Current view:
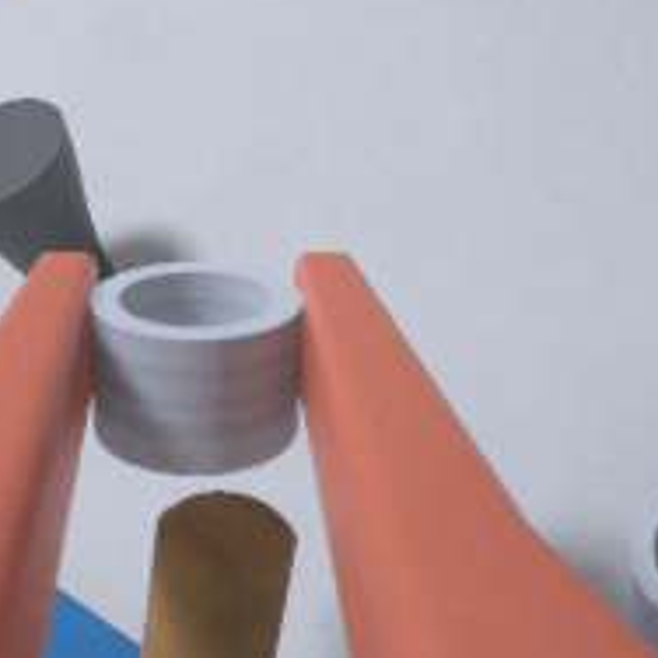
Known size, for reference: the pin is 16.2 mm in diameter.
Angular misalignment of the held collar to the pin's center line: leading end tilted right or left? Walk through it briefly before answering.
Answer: Leading end at (195, 427)
10 mm back along its center line: (195, 346)
If it were straight, that would be at (206, 346)
The difference has a component of 10.3 px left
At about 9.15 px/mm, that's 10.3 / 9.15 = 1.1 mm
Its rear end leans asin(1.1 / 10) = 6° that way, so its leading end points right
Final answer: right
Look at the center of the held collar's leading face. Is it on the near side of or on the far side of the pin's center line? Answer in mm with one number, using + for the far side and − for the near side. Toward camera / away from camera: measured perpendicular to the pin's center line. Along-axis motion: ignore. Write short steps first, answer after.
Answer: Leading end at (195, 427), pin at (229, 517)
Gap along the axis ≈ 9.5 mm
Pushed straight on, it lands at (186, 499)
Its miss has a component of 12.4 px to the far side
Scale that way ≈ 4.34 px/mm
Offset = 12.4 / 4.34 = 2.9 mm
Final answer: +2.9
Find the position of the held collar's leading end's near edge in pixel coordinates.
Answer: (187, 477)
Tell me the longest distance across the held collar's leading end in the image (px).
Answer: 204
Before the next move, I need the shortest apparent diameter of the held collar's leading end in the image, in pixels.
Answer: 93
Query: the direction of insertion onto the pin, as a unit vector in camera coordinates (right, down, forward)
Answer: [-0.11, 0.97, 0.21]
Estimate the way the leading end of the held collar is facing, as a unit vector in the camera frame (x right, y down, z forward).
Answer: [0.00, 0.98, 0.22]
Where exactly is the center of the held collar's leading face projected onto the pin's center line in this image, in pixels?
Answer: (239, 445)
